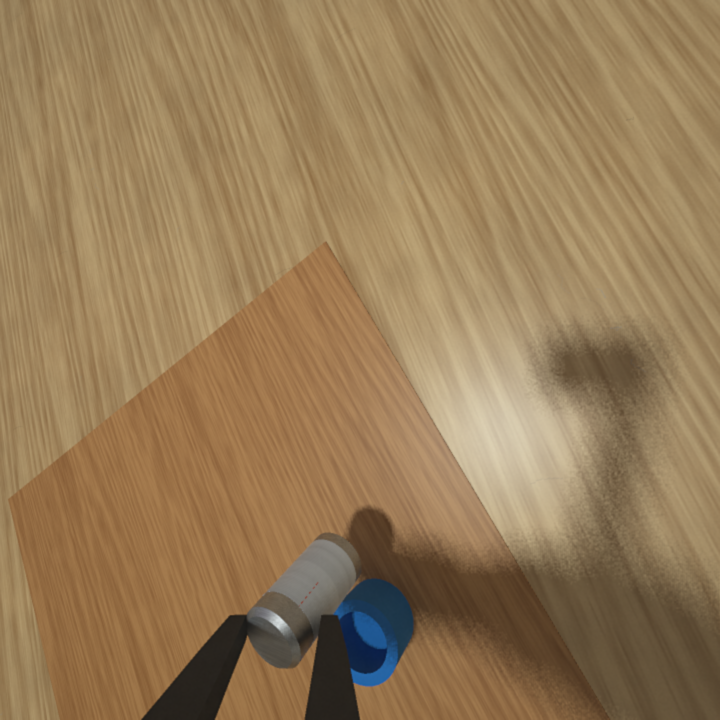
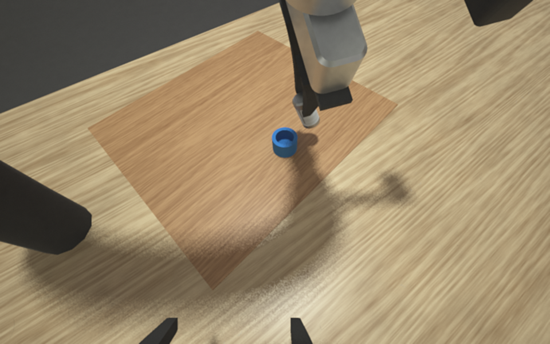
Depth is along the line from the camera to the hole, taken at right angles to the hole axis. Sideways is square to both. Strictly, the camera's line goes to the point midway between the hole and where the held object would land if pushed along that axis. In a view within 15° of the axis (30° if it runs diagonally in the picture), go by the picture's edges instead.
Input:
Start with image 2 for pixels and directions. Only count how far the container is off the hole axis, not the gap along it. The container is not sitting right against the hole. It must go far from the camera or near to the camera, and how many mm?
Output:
Near to the camera, by 17.9 mm.

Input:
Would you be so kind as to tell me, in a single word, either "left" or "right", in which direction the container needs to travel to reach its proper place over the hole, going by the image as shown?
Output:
left

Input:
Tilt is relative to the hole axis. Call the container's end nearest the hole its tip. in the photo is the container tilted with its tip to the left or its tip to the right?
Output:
right

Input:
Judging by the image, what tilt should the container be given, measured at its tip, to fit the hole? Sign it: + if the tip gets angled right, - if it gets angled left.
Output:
-21°
